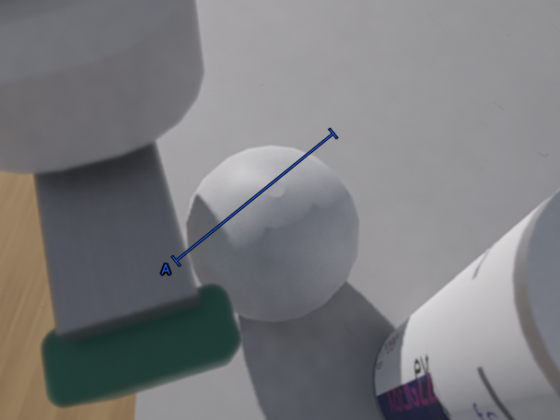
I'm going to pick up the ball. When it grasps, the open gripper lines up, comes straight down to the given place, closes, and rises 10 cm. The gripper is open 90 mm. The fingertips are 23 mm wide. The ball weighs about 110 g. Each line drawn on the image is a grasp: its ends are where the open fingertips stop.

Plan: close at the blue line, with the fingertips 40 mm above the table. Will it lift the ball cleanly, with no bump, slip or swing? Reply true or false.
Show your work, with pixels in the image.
Open fingertips: [175, 260] and [333, 133]
Way in: clear.
The fingers overlap it by 30 mm from their tips.
Width at the pads: 68 mm
Once gripped, the pads press on it about 15° from head-on.
Weight: about 110 g
Center of mass: [271, 234], 15 mm horizontally from the middle of where it's gripped
The pads can hold that.
Answer: true
